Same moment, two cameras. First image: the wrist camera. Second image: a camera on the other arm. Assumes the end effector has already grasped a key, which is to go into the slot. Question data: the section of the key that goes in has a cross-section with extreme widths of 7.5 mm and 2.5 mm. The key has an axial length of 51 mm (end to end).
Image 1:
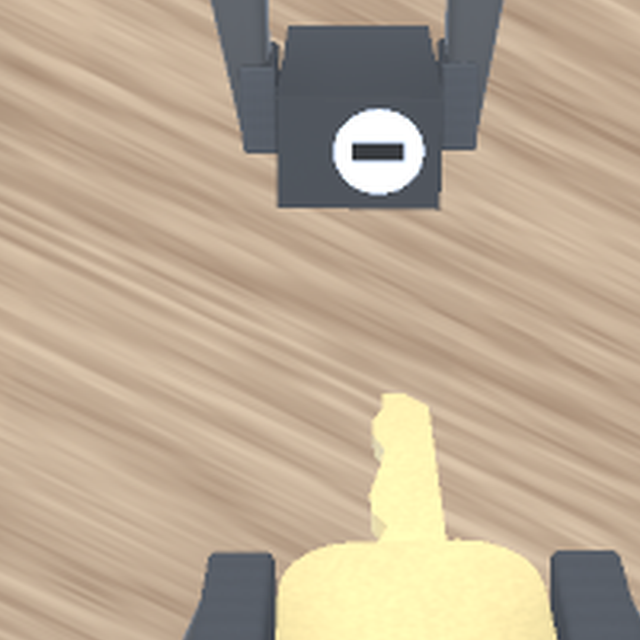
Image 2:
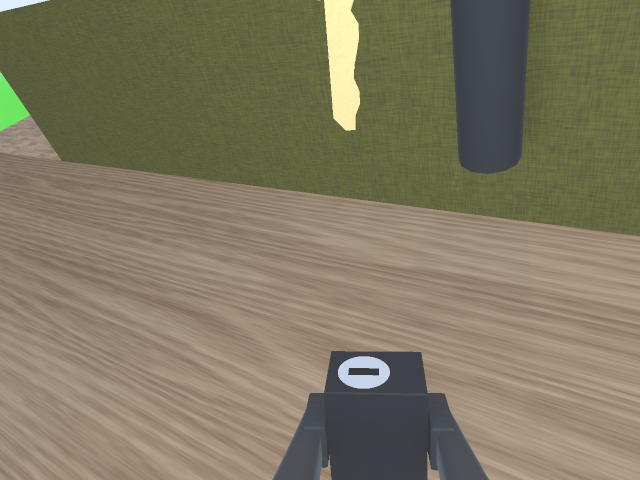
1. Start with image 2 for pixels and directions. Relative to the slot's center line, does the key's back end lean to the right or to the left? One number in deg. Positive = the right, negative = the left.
-1

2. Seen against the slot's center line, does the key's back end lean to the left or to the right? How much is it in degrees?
Left, 1 degree

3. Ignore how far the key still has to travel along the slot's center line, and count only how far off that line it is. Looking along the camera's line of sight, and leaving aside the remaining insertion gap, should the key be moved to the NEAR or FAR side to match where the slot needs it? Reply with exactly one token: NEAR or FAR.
NEAR

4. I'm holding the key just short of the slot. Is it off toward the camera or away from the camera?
It's off away from the camera.
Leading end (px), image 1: [393, 403]
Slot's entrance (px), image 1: [378, 151]
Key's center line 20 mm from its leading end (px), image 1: [402, 509]
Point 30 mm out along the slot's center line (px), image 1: [382, 228]
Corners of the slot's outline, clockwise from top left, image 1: [352, 142], [405, 143], [404, 161], [352, 160]
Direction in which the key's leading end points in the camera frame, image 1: [0.07, -0.31, 0.95]
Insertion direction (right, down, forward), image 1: [0.09, -0.30, 0.95]
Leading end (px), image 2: [350, 129]
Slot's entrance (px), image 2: [363, 371]
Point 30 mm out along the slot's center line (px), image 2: [358, 265]
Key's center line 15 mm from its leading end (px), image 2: [346, 60]
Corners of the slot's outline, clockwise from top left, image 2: [348, 367], [379, 368], [379, 375], [348, 375]
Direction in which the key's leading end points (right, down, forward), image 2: [0.09, 0.94, 0.32]
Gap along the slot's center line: 60.6 mm
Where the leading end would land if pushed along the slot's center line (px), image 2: [362, 353]
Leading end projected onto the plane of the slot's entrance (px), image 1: [382, 202]
